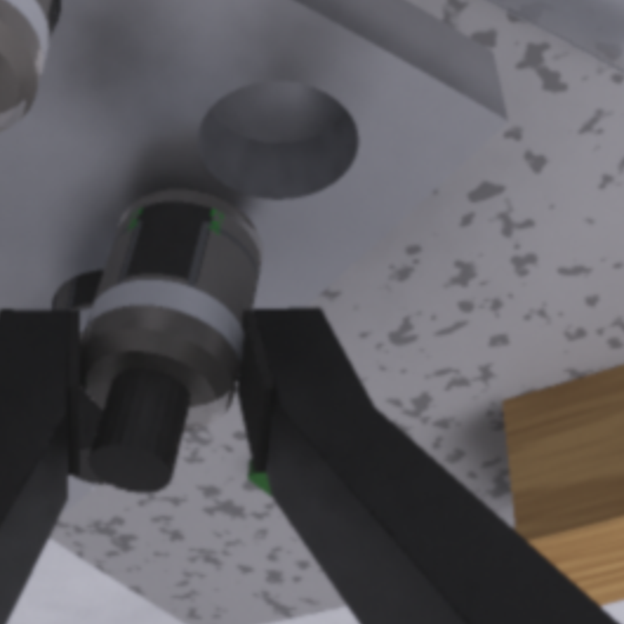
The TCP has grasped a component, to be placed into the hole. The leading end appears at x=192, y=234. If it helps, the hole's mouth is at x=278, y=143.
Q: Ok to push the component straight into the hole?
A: No. Tilt the component's rear end 7 degrees right and 2 degrees farther from the camera, pivoting on its leading end. Shift the component 11.6 mm right and 15.4 mm closer to the camera. Then guide it straight in.
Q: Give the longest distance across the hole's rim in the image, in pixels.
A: 161 px
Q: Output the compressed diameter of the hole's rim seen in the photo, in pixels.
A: 118 px
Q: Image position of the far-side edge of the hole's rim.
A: x=273, y=199
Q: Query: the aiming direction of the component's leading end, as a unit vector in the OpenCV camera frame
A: [0.25, -0.67, 0.70]
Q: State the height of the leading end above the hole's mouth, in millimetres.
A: 3.8 mm
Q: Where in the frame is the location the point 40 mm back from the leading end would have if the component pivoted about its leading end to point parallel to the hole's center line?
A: x=172, y=470
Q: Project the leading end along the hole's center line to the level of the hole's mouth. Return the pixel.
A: x=194, y=215
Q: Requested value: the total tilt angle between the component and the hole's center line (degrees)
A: 7 degrees
